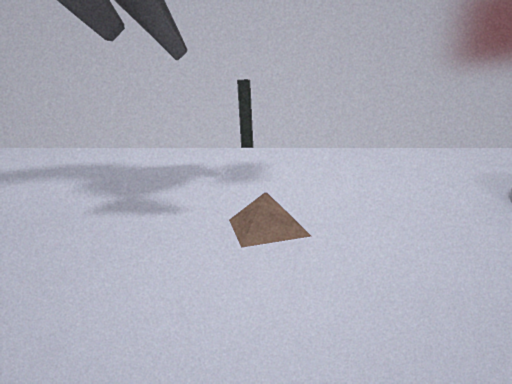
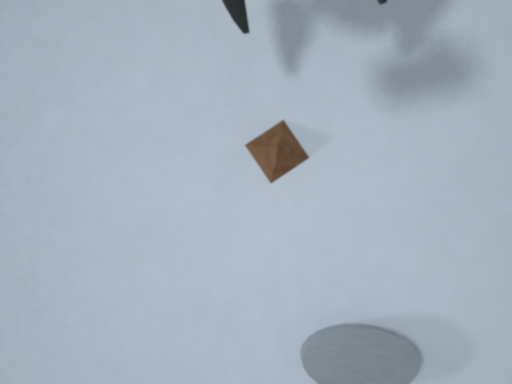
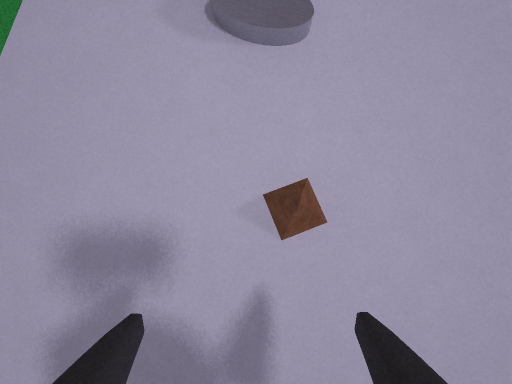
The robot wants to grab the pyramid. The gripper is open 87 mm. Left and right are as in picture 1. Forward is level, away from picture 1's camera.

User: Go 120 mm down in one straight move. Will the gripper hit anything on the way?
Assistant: Yes.
